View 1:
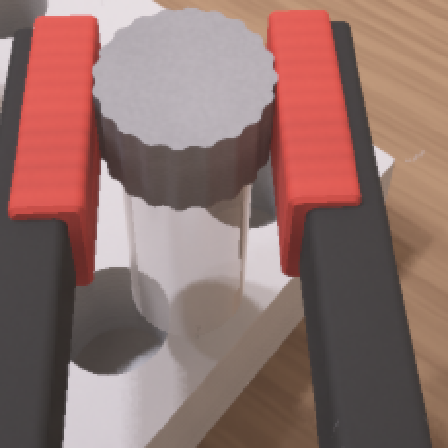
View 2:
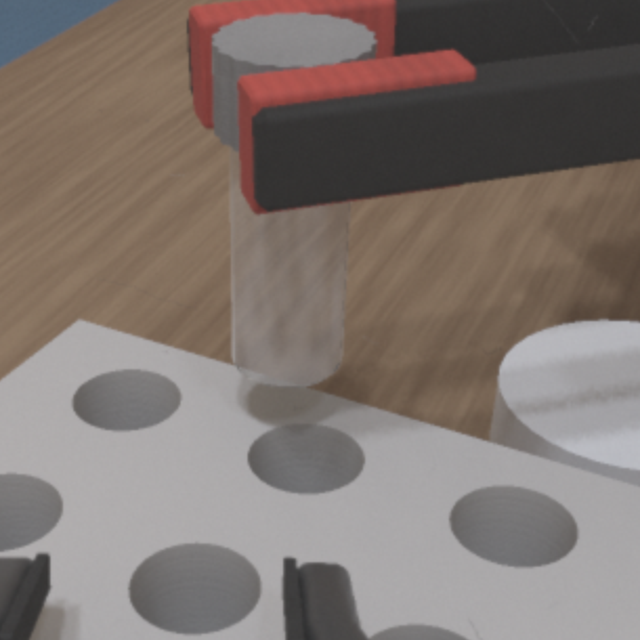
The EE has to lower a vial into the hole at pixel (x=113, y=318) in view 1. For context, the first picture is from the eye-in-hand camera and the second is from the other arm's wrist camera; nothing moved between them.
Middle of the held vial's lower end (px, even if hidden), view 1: [189, 284]
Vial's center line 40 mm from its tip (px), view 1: [186, 123]
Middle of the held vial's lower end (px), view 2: [287, 360]
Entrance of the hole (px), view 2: [306, 457]
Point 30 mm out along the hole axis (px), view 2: [312, 284]
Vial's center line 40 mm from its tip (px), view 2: [292, 109]
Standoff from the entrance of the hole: 10.1 mm
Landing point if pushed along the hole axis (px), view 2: [286, 414]
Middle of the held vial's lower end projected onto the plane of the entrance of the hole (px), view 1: [189, 315]
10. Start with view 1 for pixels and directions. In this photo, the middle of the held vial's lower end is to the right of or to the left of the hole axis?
Right
